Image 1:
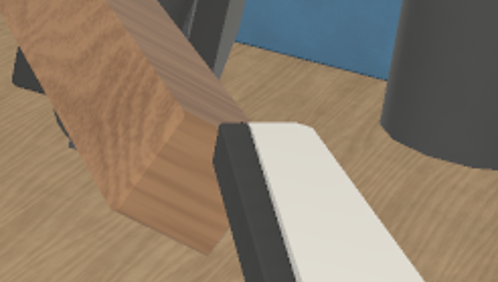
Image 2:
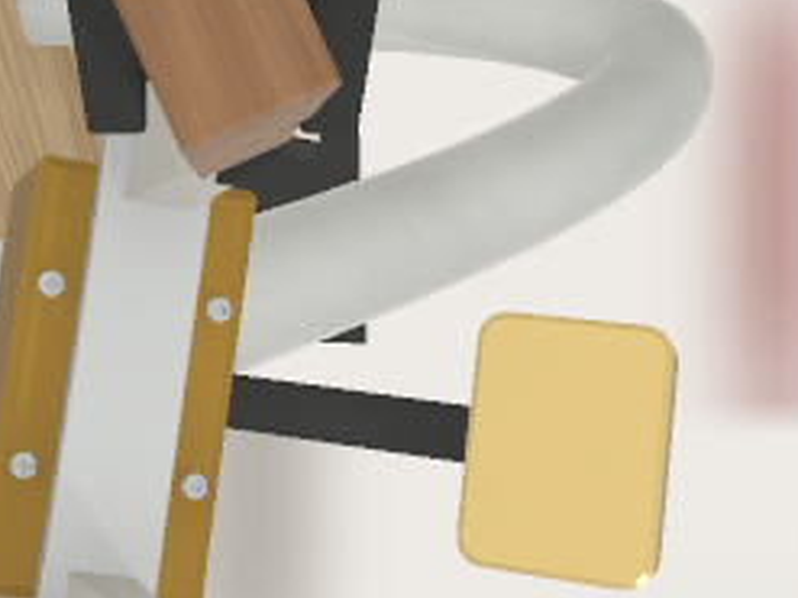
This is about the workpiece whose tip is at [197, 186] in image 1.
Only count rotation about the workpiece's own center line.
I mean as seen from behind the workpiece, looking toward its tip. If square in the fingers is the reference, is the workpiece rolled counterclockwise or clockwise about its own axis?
Counterclockwise
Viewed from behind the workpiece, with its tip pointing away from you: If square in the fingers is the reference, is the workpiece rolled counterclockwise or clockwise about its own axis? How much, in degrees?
24° counterclockwise
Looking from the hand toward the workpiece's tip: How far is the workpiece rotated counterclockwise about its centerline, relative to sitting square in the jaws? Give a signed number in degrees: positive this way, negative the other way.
24
